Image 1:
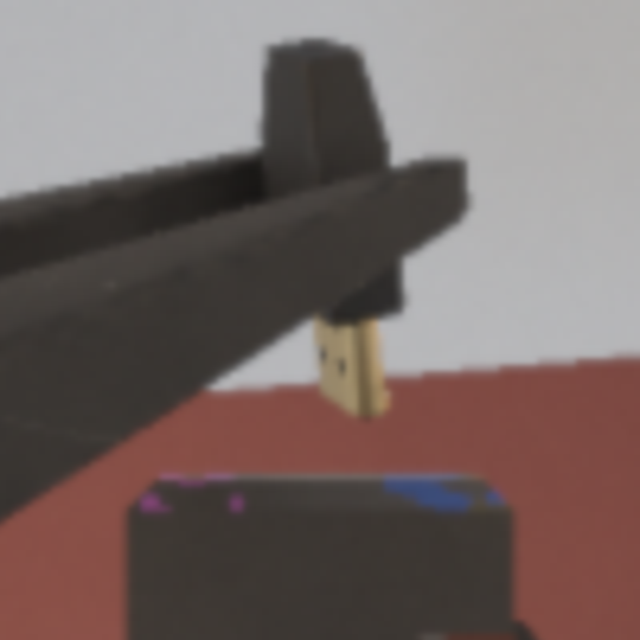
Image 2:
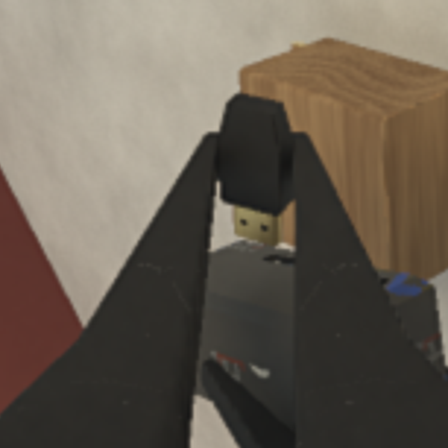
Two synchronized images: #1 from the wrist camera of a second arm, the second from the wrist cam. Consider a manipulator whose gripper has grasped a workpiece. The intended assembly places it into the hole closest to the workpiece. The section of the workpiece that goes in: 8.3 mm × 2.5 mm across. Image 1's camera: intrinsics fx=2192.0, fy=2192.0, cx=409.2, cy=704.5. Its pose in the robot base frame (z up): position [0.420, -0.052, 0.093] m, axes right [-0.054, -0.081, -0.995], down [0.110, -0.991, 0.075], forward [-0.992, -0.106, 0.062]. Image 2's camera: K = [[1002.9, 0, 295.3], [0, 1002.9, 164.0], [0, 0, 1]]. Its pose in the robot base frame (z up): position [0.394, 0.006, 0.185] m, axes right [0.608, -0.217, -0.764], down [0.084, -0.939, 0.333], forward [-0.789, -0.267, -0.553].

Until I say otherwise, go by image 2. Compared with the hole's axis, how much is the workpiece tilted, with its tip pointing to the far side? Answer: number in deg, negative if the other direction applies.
20
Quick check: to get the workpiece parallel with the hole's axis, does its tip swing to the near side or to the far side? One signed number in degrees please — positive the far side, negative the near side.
-20
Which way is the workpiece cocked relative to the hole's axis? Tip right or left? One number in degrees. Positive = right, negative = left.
-7
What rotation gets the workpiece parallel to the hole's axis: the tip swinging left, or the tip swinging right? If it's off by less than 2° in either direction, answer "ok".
Right
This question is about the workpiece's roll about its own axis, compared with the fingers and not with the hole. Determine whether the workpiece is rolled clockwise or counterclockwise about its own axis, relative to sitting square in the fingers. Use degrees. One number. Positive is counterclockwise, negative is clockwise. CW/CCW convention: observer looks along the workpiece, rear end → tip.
-25
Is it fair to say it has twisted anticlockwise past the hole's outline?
Yes
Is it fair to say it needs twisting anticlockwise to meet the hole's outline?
No
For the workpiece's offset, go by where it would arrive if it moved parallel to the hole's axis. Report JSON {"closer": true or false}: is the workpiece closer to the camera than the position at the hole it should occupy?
{"closer": true}
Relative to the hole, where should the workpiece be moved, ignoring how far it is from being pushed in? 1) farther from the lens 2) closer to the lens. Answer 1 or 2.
1
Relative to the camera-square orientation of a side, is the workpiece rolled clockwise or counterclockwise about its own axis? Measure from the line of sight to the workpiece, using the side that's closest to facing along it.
Clockwise
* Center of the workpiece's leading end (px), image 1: [353, 402]
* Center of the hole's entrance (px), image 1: [412, 475]
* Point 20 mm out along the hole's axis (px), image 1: [412, 187]
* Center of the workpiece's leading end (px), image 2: [257, 238]
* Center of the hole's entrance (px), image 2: [282, 260]
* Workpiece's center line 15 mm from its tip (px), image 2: [256, 157]
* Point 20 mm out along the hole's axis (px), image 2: [262, 141]
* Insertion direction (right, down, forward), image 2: [0.15, 0.96, 0.22]
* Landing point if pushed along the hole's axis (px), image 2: [263, 268]
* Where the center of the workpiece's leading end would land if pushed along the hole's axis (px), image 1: [354, 475]
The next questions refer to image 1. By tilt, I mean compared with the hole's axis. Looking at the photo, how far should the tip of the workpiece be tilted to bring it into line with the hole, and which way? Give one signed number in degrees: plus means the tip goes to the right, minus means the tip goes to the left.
-6°
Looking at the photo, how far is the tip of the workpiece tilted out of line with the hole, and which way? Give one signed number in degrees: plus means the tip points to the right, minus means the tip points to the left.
6°
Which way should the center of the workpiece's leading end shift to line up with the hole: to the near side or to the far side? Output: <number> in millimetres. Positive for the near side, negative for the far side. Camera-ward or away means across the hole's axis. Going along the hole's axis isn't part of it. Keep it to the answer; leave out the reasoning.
0.1
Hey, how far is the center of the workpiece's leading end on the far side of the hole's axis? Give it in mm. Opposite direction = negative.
0.1
